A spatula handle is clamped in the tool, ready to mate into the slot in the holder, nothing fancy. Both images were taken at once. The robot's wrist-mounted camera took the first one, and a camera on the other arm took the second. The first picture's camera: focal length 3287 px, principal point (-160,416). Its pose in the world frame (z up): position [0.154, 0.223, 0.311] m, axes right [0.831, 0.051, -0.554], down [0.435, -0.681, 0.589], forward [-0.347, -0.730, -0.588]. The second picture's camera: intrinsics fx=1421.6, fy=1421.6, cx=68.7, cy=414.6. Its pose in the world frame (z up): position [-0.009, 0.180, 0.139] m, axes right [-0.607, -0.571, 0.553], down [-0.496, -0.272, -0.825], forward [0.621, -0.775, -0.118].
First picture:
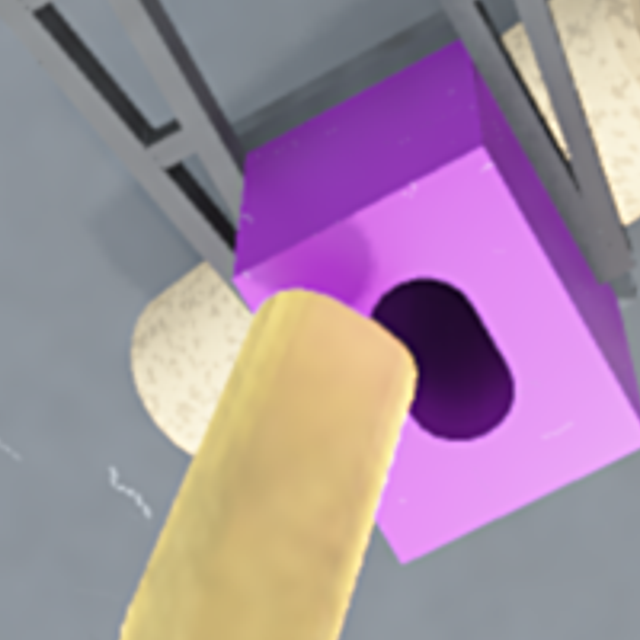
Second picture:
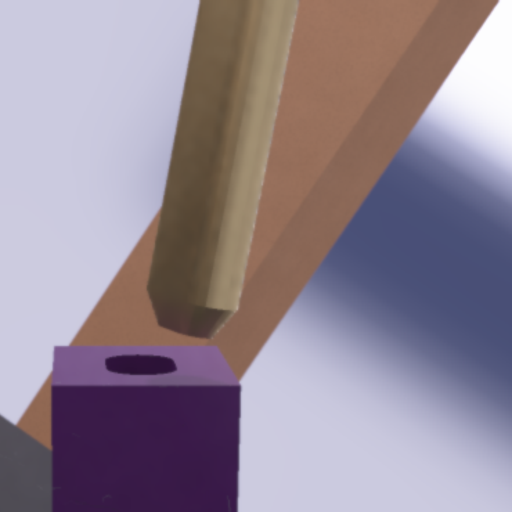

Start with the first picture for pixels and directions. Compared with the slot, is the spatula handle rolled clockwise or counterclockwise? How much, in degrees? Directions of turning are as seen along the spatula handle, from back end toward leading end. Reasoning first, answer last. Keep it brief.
Across its leading end, its midline runs from (295,307) to (384,359)
Matched to the slot, that would run from (315,291) to (365,375)
So it's rolled about 31° counterclockwise
=> 31° counterclockwise
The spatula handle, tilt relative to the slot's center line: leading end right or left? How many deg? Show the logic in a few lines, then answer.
Leading end at (340,333)
30 mm back along its center line: (276,508)
If it were straight, that would be at (338,474)
The difference has a component of 63.6 px left
At about 14.44 px/mm, that's 63.6 / 14.44 = 4.4 mm
Its back end leans asin(4.4 / 30) = 8° that way, so its leading end points right
=> 8° right
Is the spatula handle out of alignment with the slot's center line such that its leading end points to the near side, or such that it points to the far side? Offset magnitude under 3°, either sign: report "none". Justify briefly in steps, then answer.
Leading end at (340,333)
30 mm back along its center line: (276,508)
If it were straight, that would be at (338,474)
The difference has a component of 35.3 px to the far side
At about 13.29 px/mm, that's 35.3 / 13.29 = 2.7 mm
Its back end leans asin(2.7 / 30) = 5° that way, so its leading end points to the near side
=> near side
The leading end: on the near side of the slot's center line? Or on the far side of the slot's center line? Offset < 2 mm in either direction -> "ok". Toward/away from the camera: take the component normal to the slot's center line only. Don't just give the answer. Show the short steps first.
The first picture: leading end at (340,333), slot at (441,360)
The second picture: leading end at (185,331), slot at (140,364)
Let g be the gap along the axis, d the offset away from the first picture's camera, and s the offset to the right in the first picture
s ≈ -7.8 mm
In the first picture it looks -2.7 mm out along the axis: 0.34 g + 0.94 d + 0.04 s = -2.7
In the second picture it looks 4.0 mm out along the axis: 0.98 g + 0.16 d + 0.07 s = 4.0
Solving: g = 5.4 mm, d = -4.5 mm
=> near side
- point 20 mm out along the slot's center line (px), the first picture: (448,450)
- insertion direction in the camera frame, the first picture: [0.15, -0.35, 0.93]
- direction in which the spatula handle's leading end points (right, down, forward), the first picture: [0.28, -0.43, 0.86]
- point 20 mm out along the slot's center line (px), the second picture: (142,204)
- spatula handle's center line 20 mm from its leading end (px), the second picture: (217,165)
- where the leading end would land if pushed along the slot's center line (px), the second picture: (184,375)
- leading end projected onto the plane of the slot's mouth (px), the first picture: (340,311)
